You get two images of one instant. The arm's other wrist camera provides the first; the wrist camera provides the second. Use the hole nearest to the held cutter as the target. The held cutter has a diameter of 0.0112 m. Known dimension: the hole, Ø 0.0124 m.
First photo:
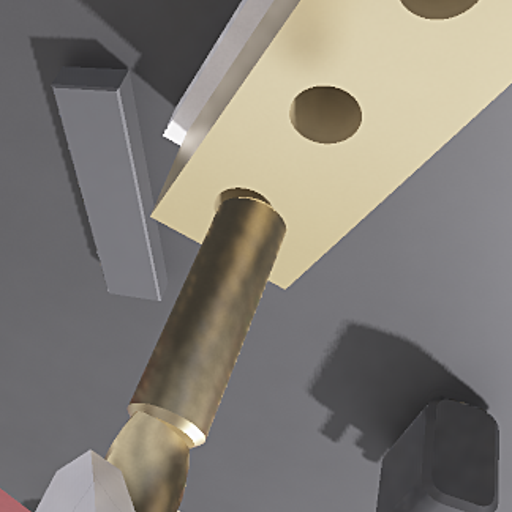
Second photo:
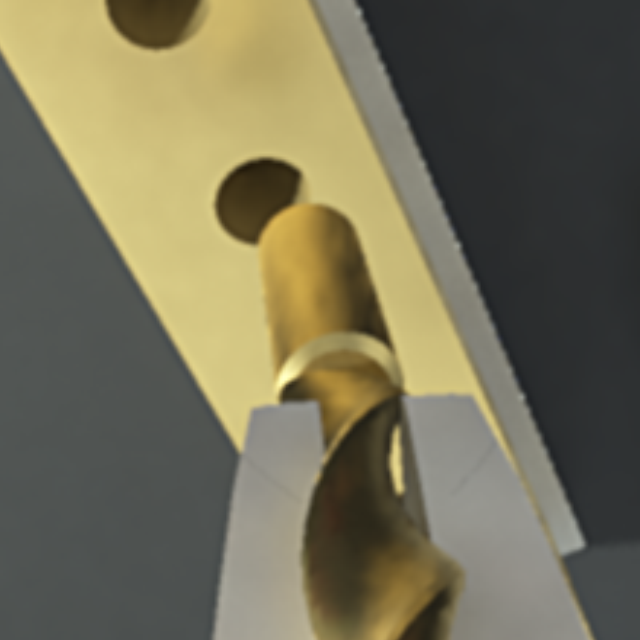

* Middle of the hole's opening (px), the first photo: (325, 115)
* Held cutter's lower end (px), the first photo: (253, 216)
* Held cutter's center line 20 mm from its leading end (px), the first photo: (209, 320)
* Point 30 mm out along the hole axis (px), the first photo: (294, 237)
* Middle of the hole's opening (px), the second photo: (263, 202)
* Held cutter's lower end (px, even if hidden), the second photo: (308, 249)
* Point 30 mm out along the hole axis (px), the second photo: (289, 330)
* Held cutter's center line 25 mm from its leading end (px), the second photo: (328, 338)
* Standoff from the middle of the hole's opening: 24.7 mm
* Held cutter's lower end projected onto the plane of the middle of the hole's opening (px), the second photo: (284, 150)
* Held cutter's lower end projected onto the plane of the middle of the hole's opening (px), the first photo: (283, 120)

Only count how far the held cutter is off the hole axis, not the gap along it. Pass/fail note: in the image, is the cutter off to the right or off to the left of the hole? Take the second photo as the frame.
Off to the right

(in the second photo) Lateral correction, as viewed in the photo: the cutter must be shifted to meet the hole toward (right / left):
Left

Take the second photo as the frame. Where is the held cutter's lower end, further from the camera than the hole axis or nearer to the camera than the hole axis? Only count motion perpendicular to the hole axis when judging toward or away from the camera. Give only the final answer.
Nearer

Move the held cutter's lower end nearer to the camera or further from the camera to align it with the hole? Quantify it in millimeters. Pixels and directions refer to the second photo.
6.3 mm further

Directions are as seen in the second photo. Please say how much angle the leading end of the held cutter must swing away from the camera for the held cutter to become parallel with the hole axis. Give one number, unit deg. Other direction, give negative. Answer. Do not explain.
-10

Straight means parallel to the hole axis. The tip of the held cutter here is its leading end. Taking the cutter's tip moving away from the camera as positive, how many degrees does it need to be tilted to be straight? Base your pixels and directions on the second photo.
-10°
